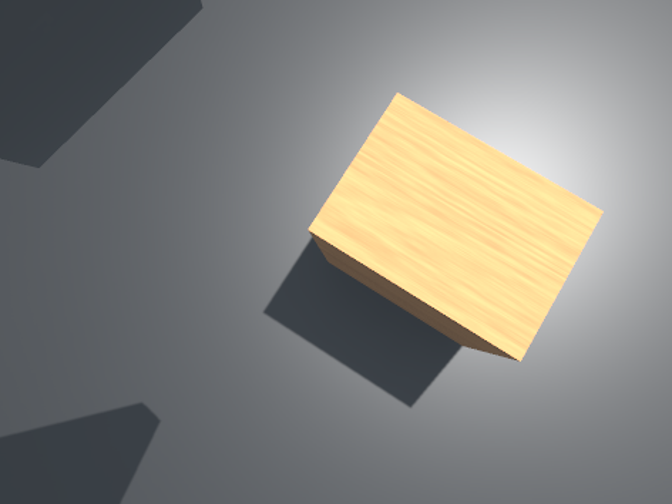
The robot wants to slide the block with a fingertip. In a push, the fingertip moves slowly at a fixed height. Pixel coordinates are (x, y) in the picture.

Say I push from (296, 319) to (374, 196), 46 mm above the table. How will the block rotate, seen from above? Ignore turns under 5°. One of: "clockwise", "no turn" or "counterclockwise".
clockwise
